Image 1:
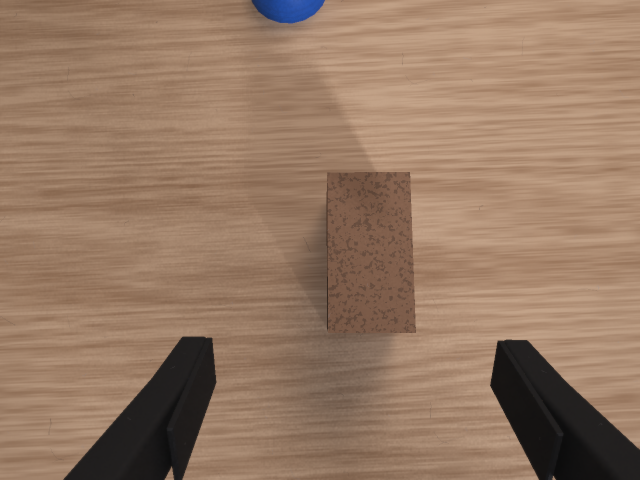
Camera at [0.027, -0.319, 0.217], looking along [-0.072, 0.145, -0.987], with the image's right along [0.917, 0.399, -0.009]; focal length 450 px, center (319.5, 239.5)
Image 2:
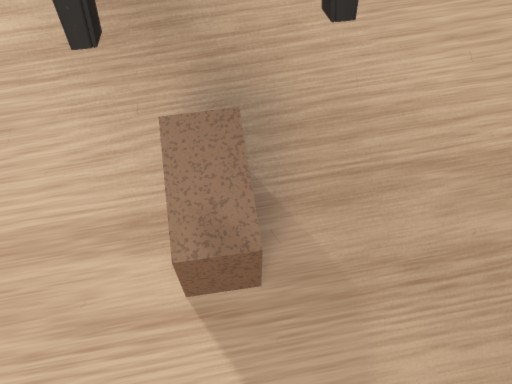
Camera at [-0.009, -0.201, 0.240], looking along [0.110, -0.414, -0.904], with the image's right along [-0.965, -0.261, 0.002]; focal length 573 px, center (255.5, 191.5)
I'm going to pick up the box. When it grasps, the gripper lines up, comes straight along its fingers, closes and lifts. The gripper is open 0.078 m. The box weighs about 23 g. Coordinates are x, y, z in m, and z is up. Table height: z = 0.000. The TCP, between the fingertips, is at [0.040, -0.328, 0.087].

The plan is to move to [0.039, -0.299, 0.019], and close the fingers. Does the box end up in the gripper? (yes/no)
yes

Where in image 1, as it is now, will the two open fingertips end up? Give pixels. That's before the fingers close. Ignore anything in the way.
[277, 281] and [456, 283]

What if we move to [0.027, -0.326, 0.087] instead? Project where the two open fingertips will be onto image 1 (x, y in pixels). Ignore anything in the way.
[173, 334] and [449, 337]

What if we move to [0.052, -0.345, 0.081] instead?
[229, 432] and [503, 436]
